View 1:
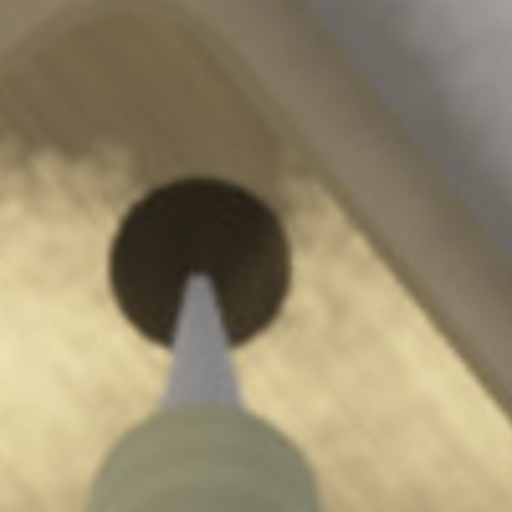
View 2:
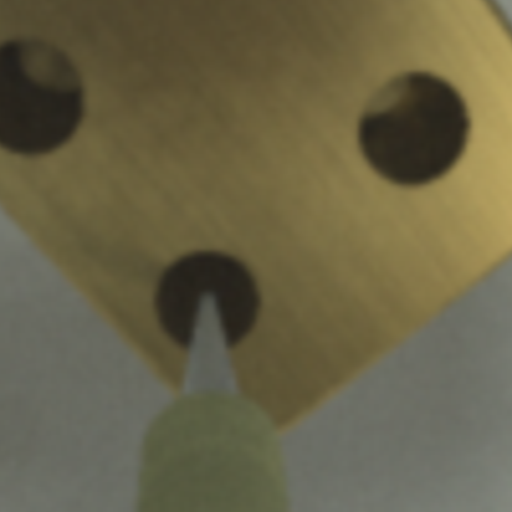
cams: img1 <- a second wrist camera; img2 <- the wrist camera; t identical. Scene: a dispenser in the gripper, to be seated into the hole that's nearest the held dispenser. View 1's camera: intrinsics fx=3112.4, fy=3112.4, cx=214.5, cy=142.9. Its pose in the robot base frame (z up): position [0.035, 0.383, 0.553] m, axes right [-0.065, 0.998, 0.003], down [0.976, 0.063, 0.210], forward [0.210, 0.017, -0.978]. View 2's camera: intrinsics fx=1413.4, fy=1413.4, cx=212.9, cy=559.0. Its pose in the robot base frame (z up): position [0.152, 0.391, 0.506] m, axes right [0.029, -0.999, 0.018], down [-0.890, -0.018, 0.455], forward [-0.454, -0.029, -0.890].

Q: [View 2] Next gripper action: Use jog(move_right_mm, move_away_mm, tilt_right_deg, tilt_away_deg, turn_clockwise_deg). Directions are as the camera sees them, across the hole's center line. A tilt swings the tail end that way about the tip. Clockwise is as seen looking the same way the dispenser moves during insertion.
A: jog(-0.1, 0.9, 0, 0, 0)
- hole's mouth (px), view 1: (200, 267)
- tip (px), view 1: (199, 285)
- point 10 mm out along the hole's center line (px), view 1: (199, 300)
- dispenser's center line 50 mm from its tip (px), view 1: (203, 490)
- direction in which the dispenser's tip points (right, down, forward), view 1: [-0.01, -0.21, 0.98]
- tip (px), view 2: (207, 299)
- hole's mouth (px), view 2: (207, 302)
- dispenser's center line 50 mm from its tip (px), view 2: (211, 439)
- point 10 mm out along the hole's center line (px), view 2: (208, 324)
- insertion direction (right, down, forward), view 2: [-0.02, -0.45, 0.89]
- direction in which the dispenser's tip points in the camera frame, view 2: [-0.01, -0.46, 0.89]
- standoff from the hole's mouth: 2.0 mm
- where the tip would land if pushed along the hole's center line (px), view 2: (207, 295)
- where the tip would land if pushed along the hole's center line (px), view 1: (199, 279)

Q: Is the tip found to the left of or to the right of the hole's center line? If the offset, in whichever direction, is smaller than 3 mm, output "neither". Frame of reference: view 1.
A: neither
